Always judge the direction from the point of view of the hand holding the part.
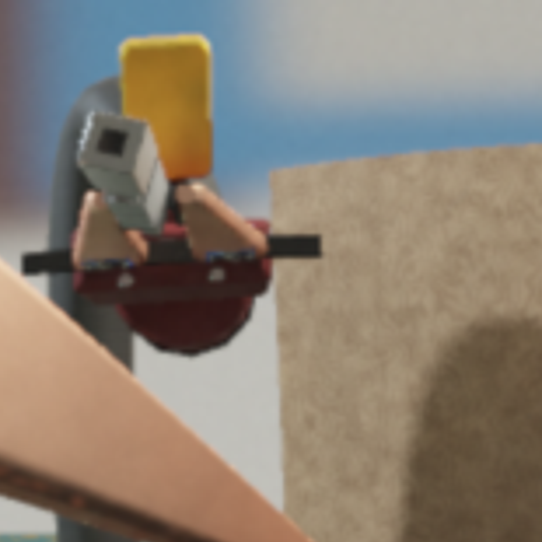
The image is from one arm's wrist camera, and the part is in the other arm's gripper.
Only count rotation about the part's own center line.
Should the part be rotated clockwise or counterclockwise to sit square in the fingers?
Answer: Clockwise
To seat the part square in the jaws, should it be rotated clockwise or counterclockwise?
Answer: Clockwise
